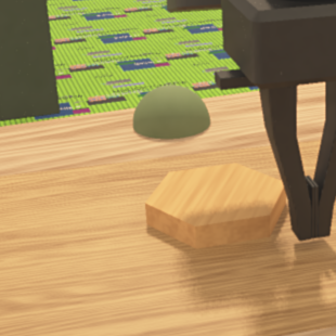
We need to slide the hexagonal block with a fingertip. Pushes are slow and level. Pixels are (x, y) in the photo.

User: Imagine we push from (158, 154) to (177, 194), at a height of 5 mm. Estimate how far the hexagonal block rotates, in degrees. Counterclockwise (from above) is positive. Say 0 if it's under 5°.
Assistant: 8

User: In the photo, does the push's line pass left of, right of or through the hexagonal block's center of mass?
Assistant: Left of it

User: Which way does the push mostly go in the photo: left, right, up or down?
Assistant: down
